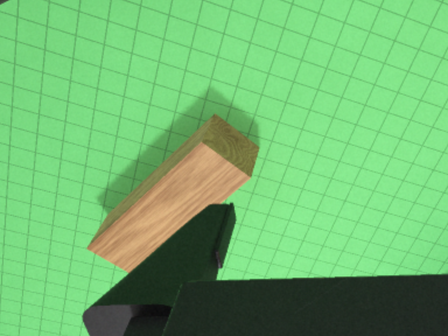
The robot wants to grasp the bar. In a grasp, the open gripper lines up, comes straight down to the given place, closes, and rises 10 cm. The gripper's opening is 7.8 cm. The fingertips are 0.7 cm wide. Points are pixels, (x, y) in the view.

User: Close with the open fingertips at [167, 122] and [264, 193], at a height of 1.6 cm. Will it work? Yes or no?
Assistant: Yes
